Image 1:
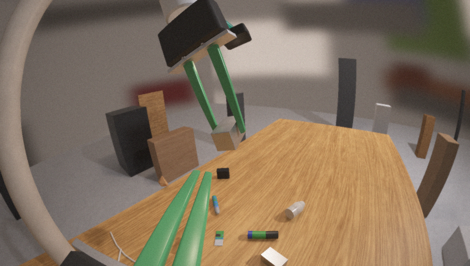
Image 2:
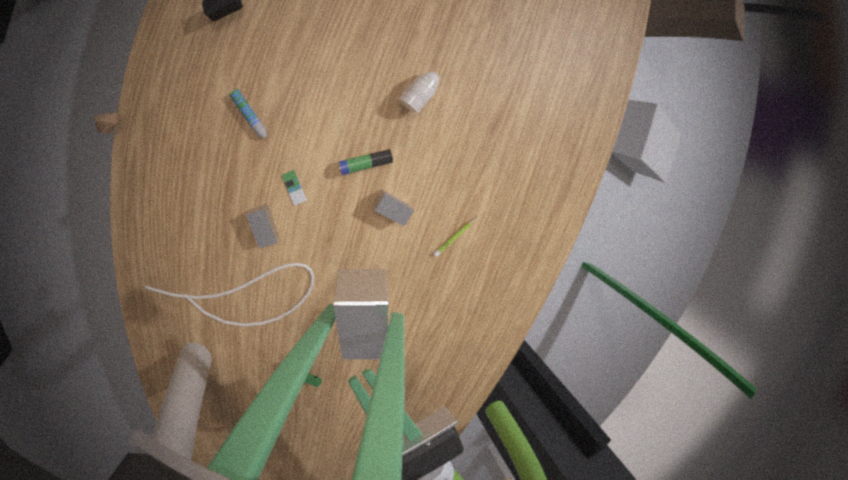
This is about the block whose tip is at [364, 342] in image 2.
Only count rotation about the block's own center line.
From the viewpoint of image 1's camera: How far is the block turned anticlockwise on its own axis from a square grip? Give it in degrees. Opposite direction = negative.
-12

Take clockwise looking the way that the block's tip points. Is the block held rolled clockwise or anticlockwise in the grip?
Anticlockwise

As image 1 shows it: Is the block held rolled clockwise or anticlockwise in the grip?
Clockwise

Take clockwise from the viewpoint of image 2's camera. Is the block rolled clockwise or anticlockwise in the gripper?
Anticlockwise
